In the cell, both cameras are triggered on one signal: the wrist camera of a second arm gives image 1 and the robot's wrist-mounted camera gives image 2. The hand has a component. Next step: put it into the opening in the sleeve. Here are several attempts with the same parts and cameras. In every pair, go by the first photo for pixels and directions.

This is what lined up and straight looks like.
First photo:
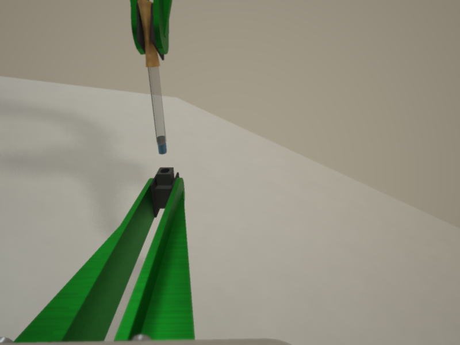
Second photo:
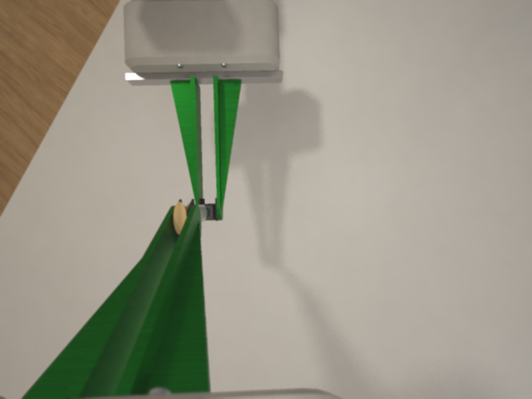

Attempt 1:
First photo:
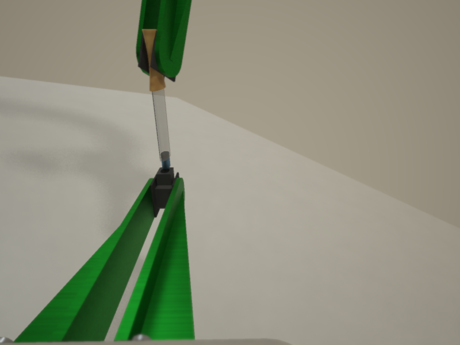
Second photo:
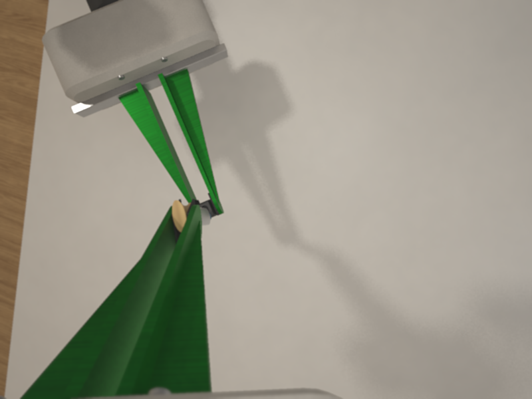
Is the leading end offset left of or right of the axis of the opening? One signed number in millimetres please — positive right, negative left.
1.1

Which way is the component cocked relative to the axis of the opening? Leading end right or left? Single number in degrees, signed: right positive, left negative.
-0.1

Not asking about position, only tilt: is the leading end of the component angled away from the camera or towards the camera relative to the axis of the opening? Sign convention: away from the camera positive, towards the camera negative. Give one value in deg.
3.6

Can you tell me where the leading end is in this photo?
[166, 166]

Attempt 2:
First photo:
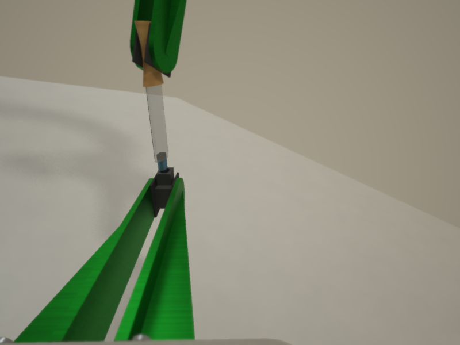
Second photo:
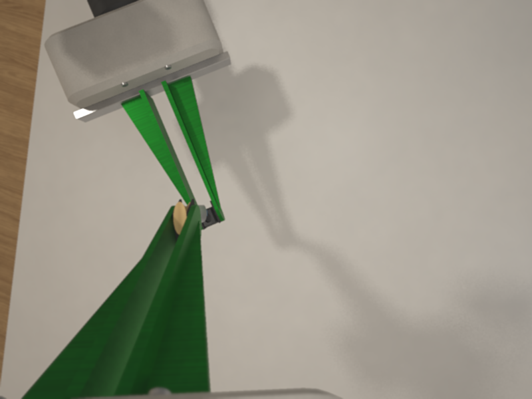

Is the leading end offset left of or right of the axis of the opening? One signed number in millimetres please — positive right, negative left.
-1.0

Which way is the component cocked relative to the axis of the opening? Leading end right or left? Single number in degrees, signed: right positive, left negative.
-0.3

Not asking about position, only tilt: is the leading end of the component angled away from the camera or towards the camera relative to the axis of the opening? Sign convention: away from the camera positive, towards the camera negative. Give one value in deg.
1.7

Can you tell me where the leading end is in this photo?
[163, 168]
